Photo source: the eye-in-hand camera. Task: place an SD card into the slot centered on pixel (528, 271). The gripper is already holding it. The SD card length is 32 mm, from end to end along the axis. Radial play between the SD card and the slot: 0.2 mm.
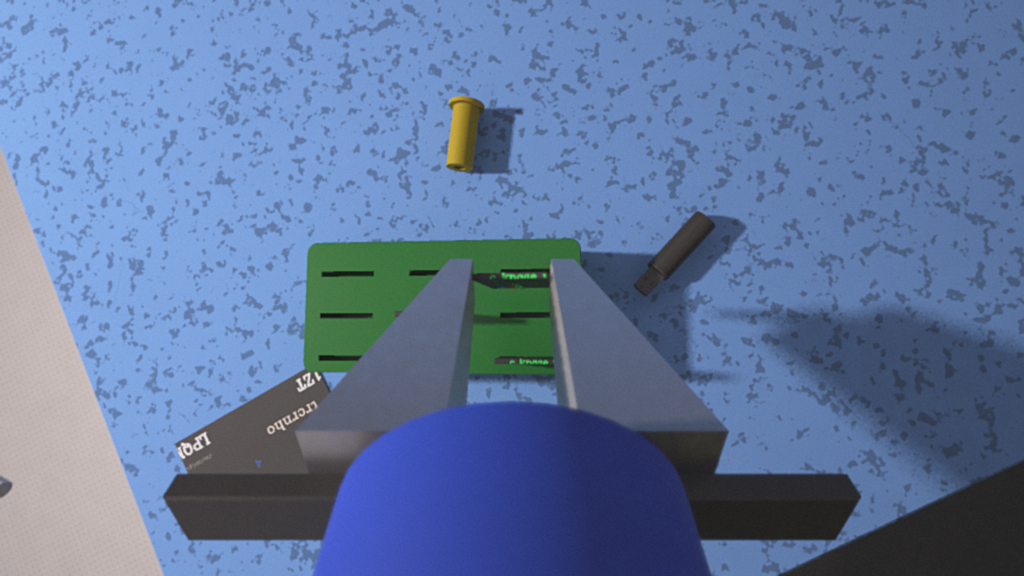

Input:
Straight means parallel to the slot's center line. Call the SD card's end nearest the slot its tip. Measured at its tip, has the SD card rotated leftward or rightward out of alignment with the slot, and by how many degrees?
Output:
Rightward, 4.1°
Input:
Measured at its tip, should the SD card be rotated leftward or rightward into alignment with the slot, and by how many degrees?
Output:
Leftward, 4.1°
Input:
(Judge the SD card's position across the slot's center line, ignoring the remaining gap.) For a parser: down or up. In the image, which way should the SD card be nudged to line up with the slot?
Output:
up
